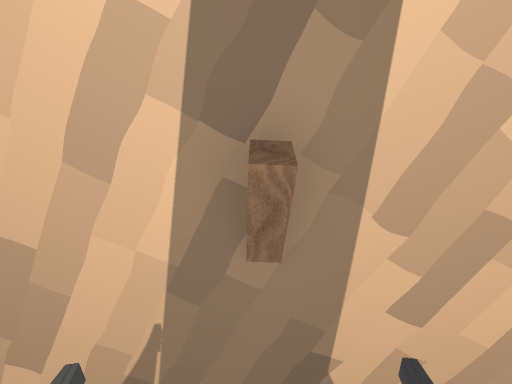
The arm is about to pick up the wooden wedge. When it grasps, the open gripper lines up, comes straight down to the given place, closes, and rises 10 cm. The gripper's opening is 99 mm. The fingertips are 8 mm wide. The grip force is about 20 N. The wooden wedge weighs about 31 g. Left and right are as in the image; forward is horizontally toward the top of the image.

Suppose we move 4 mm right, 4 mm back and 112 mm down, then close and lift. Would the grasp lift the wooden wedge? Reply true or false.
true
